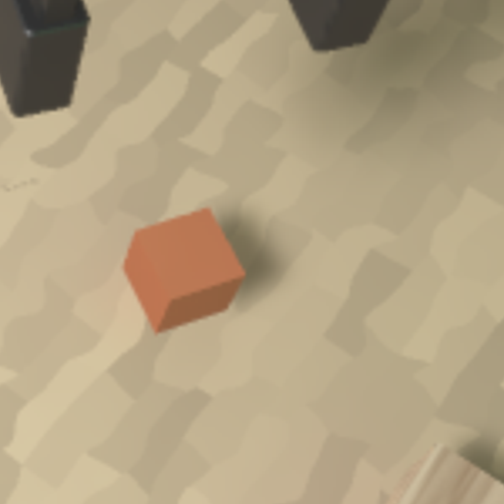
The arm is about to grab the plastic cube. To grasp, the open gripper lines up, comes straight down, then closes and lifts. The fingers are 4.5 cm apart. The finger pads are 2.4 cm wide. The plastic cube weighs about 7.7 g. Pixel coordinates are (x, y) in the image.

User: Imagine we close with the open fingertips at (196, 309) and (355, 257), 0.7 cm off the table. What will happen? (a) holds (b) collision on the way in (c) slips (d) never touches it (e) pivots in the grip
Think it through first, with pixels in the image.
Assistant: Way in: a finger hits the plastic cube at (184, 246).
Answer: b
